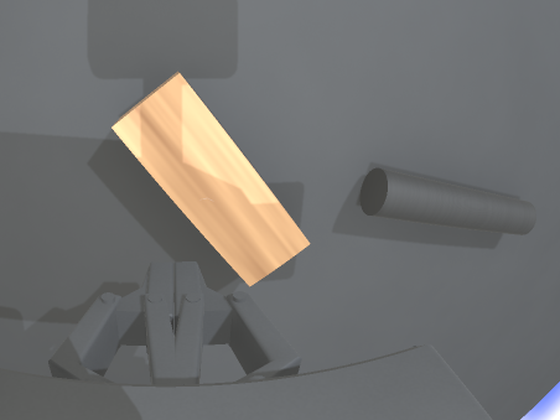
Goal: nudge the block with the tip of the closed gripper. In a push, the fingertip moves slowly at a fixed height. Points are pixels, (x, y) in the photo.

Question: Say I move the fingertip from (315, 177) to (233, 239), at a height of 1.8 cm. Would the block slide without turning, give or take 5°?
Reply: No
